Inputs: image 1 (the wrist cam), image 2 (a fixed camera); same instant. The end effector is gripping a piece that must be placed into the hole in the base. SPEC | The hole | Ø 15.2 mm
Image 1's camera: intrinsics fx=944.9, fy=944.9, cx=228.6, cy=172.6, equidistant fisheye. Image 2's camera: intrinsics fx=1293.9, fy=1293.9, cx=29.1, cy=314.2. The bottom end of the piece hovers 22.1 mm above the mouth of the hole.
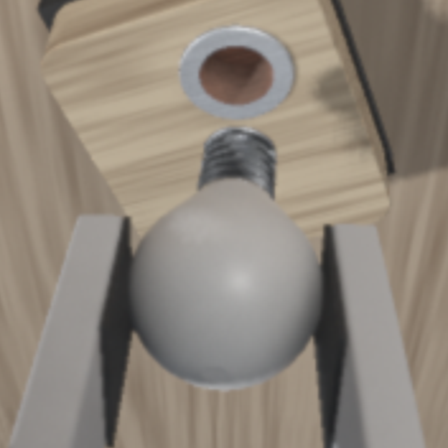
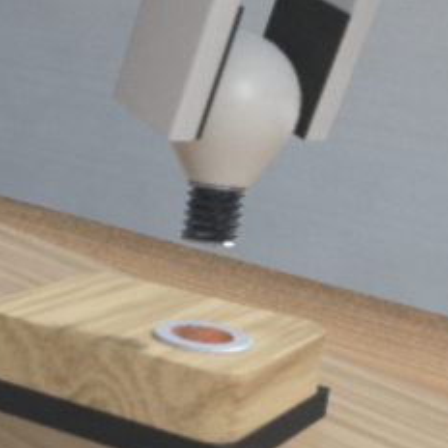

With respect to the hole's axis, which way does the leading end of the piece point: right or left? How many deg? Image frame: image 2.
0°

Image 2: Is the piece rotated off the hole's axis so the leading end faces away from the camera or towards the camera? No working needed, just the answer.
towards

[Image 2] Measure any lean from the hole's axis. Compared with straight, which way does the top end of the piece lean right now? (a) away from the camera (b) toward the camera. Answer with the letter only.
a

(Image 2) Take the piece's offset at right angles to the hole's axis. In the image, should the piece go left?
No

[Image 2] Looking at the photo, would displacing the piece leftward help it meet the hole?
No
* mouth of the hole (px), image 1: (236, 76)
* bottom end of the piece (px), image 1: (240, 151)
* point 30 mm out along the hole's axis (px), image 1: (233, 178)
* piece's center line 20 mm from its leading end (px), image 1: (231, 233)
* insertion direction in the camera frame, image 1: [0.03, -0.68, 0.73]
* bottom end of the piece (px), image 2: (209, 242)
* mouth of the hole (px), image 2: (202, 334)
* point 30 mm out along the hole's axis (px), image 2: (219, 209)
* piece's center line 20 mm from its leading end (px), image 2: (221, 156)
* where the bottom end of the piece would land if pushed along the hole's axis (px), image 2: (196, 334)
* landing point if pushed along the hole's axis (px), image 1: (242, 78)
